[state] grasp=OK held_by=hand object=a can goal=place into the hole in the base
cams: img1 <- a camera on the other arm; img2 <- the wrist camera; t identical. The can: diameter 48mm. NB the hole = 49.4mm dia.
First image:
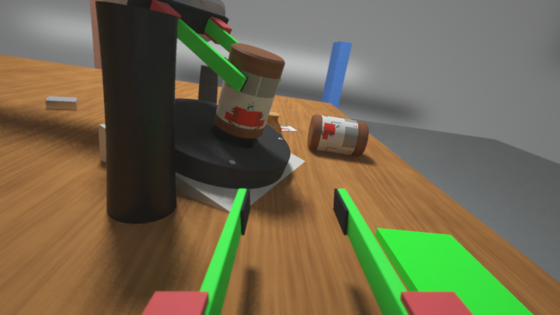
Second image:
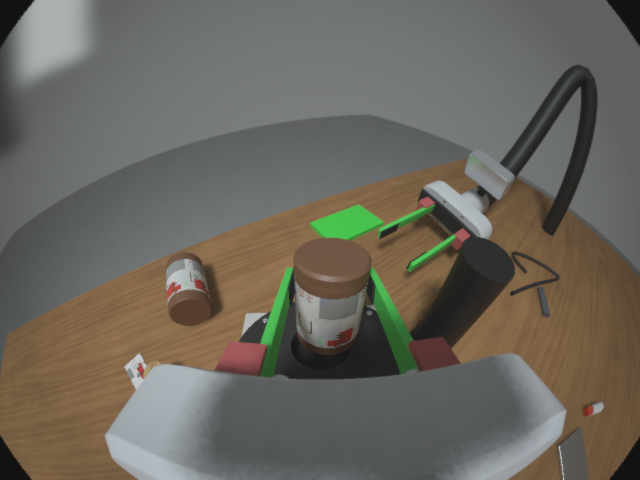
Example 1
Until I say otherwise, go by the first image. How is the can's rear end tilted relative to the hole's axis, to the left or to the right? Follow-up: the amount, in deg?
left, 3°

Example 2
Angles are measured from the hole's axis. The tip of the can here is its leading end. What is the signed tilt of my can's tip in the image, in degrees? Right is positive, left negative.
3°

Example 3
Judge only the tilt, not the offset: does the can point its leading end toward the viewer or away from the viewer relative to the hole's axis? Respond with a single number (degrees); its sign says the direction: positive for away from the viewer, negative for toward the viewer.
1

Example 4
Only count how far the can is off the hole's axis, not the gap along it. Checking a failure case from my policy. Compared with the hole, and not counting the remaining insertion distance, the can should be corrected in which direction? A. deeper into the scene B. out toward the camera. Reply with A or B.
A

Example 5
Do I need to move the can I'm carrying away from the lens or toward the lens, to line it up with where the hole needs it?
I need to move it away from the lens.
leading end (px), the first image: (238, 127)
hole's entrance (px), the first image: (235, 135)
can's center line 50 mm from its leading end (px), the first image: (252, 78)
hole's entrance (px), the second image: (320, 344)
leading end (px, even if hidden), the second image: (327, 331)
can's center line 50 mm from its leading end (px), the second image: (330, 284)
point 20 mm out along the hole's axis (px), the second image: (320, 328)
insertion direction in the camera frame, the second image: [0.01, 0.89, 0.46]
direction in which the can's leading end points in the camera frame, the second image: [-0.03, 0.87, 0.49]
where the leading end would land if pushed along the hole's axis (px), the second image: (326, 340)
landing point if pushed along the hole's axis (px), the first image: (235, 138)
